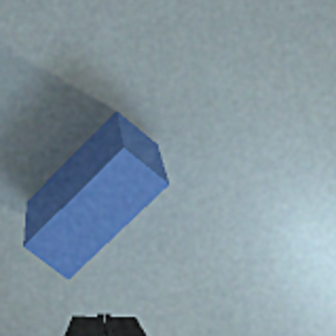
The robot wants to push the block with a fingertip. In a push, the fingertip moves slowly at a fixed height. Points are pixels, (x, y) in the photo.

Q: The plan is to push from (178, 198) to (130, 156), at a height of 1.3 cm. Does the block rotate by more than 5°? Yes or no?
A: Yes
